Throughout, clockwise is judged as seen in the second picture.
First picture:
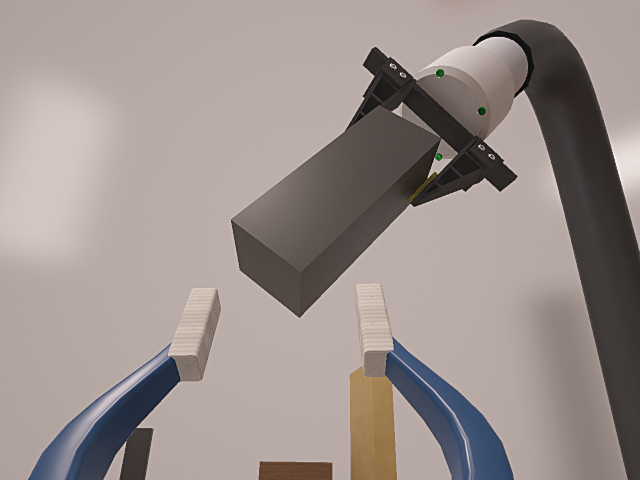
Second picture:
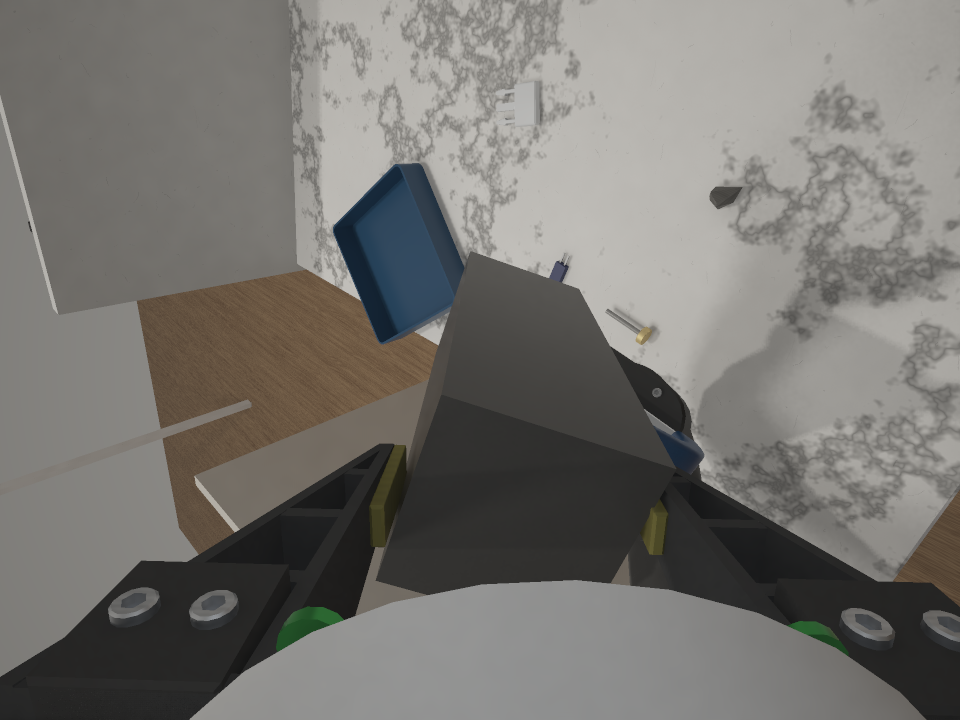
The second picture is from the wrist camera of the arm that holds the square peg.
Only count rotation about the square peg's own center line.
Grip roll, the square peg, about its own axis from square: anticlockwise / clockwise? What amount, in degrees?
clockwise, 18 degrees
